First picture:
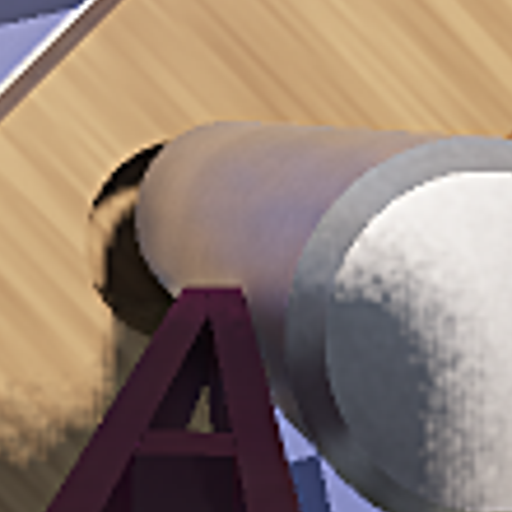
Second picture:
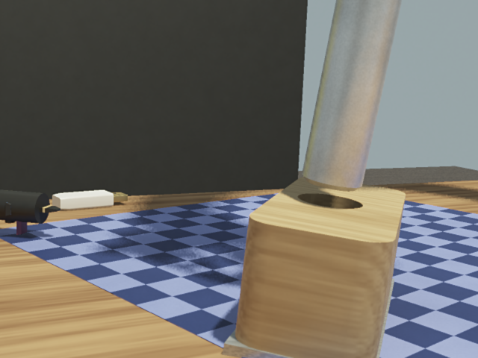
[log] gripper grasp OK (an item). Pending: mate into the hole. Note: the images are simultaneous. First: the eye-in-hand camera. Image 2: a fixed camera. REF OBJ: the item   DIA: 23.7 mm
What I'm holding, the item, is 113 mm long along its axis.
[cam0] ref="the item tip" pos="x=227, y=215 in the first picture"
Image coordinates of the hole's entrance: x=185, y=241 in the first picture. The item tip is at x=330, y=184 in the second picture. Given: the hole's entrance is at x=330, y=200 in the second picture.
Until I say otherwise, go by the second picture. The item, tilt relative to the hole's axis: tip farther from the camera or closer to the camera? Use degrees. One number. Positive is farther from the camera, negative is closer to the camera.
+1

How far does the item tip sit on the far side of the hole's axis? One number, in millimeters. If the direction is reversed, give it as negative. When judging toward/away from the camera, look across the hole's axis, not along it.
-5.9

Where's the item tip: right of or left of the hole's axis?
left
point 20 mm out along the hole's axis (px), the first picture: x=211, y=263
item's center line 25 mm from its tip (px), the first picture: x=258, y=229
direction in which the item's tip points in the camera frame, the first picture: [-0.07, 0.10, 0.99]
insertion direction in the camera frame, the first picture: [-0.12, 0.06, 0.99]
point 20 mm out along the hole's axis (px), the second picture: x=337, y=151
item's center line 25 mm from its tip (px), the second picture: x=343, y=121
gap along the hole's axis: 7.5 mm
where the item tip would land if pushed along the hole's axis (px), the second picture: x=328, y=203
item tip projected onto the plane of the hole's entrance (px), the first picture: x=217, y=208
